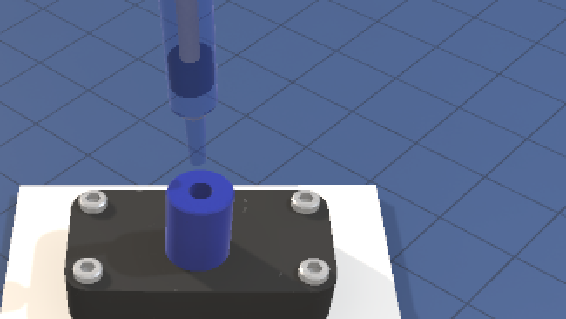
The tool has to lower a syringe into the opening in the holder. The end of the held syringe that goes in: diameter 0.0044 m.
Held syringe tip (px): (197, 159)
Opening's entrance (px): (200, 190)
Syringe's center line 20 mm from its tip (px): (192, 81)
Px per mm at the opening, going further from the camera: 3.0
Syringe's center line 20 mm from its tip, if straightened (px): (201, 76)
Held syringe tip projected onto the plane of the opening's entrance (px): (196, 182)

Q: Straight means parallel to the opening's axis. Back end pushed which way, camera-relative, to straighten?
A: Away from the camera.

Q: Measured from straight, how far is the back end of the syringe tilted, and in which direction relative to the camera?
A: 5°, toward the camera

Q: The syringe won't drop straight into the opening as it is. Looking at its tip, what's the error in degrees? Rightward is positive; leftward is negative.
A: +5°

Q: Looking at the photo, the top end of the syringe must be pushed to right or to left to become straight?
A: right

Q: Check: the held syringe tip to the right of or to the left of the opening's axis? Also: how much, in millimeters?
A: Left, 1 mm

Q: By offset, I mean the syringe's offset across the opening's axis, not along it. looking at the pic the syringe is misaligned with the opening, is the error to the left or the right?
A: to the left

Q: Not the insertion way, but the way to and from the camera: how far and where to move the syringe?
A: 3 mm closer to the camera

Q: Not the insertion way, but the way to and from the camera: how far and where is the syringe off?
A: 3 mm too far from the camera
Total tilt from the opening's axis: 7°
